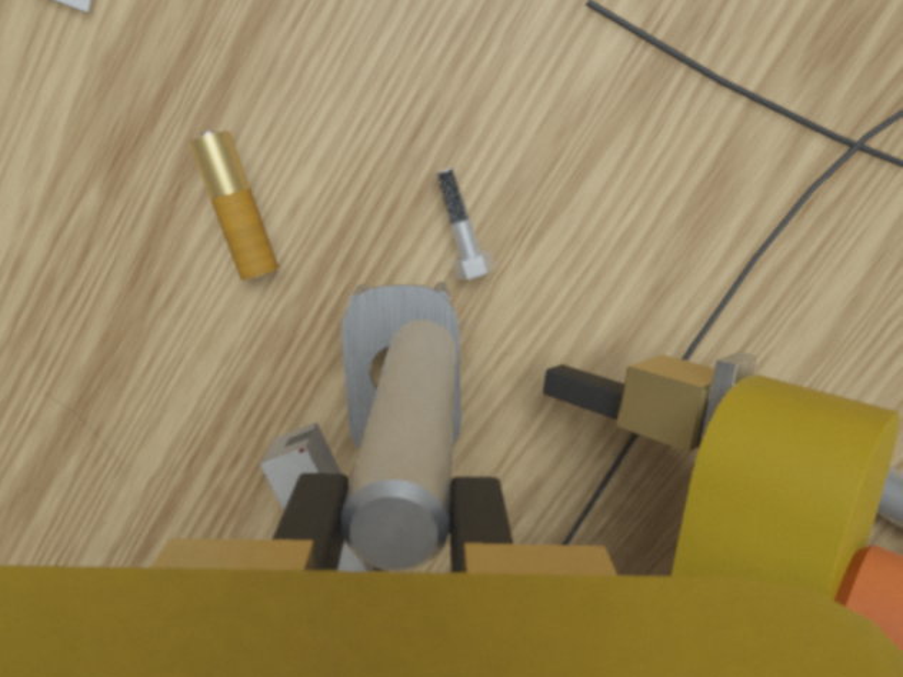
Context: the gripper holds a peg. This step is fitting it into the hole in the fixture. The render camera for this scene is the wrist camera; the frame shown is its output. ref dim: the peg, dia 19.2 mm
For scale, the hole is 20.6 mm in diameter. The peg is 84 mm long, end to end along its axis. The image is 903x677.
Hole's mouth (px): (398, 372)
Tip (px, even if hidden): (423, 348)
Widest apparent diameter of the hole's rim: 58 px
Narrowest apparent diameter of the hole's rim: 55 px
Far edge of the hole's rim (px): (395, 399)
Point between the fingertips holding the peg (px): (399, 501)
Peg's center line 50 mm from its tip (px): (409, 434)
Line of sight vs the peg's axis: 23°
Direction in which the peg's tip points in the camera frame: [0.03, -0.37, 0.93]
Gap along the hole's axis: 37.1 mm
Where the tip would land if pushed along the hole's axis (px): (424, 319)
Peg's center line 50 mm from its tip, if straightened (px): (419, 411)
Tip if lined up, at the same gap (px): (392, 410)
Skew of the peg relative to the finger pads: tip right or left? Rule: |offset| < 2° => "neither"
Right
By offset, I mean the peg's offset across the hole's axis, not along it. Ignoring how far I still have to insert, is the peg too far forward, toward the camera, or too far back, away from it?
It's too far forward.
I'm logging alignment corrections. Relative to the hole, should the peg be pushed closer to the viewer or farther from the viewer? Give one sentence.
It should be pushed farther from the viewer.
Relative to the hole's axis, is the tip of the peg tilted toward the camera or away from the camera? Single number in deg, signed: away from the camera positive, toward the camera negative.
-7
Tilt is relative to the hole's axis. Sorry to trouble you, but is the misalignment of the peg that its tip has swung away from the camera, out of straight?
No
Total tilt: 7°
